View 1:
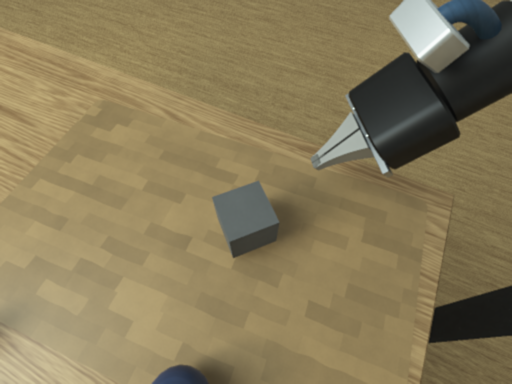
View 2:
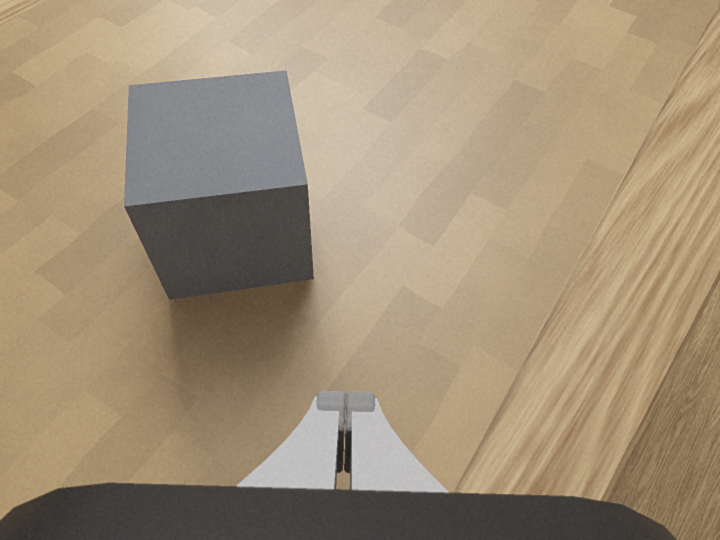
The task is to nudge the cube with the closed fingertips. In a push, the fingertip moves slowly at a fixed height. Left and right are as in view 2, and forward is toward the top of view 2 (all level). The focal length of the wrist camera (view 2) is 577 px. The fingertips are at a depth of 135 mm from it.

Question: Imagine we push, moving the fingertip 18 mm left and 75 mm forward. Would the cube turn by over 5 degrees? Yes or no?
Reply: Yes

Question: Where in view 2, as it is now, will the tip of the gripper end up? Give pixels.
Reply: (289, 171)

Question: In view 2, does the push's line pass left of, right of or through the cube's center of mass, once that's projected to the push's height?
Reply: Right of it

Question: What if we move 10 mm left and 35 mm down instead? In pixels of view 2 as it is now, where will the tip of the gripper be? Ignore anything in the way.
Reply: (310, 453)

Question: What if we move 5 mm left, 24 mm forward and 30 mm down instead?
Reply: (329, 369)

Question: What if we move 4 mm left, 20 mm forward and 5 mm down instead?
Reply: (332, 342)

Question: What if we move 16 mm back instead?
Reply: (344, 483)
